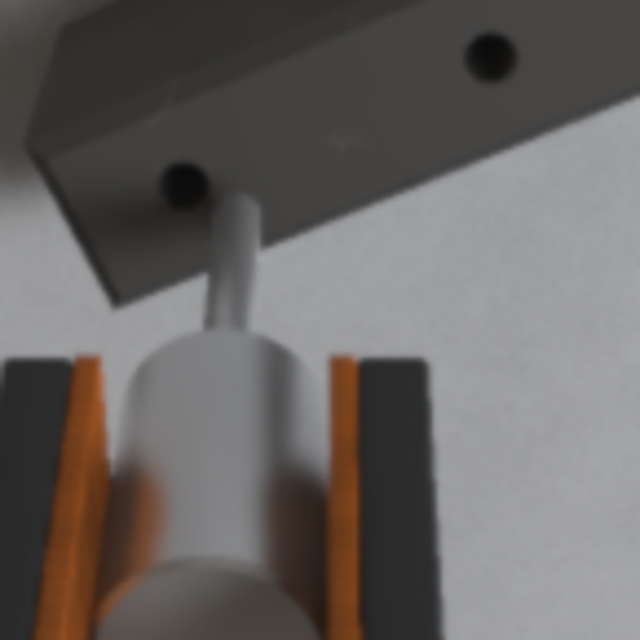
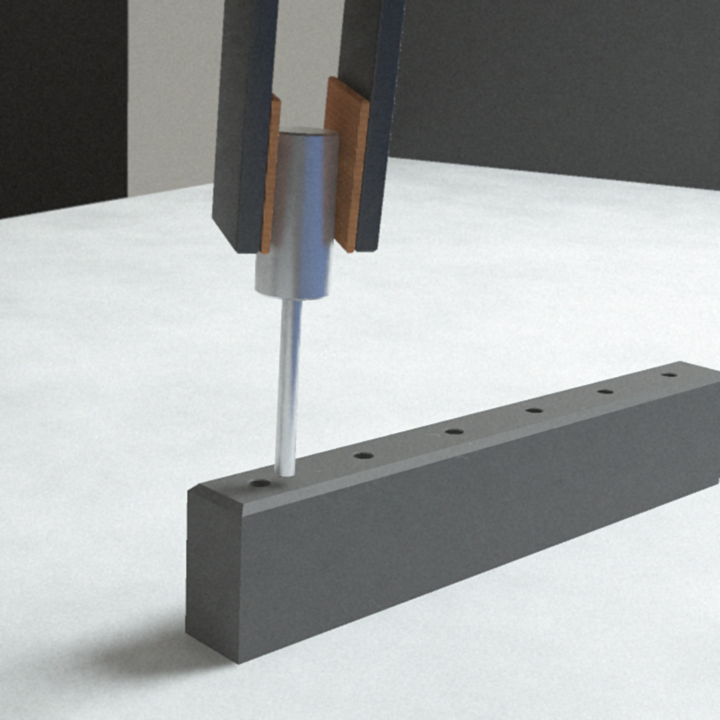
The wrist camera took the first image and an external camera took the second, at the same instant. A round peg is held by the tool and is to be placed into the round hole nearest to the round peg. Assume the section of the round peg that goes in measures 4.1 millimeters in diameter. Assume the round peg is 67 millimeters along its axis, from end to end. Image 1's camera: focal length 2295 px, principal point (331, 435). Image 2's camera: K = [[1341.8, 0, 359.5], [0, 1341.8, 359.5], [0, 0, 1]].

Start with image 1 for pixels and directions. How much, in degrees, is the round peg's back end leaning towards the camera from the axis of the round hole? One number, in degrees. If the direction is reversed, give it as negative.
0.3
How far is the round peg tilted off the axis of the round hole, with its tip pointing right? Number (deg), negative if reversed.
-0.8
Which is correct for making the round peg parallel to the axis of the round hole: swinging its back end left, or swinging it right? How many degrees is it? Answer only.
left, 0.8°
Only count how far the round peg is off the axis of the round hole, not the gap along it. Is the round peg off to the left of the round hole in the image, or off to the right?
It's off to the right.
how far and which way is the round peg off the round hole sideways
4.8 mm right
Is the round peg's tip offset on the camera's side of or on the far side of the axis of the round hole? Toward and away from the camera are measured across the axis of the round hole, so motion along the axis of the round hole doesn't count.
far side
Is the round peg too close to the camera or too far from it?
Too far
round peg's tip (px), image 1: (237, 213)
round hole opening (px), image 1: (183, 186)
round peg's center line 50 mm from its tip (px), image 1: (217, 514)
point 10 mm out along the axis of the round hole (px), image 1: (176, 234)
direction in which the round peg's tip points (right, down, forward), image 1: [-0.01, -0.48, 0.88]
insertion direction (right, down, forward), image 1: [0.00, -0.49, 0.87]
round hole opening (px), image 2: (259, 482)
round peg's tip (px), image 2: (284, 474)
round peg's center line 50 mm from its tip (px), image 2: (295, 223)
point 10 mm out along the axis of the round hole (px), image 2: (260, 434)
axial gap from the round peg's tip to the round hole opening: 2.0 mm
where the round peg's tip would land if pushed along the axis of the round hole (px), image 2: (284, 483)
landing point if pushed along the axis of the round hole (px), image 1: (238, 204)
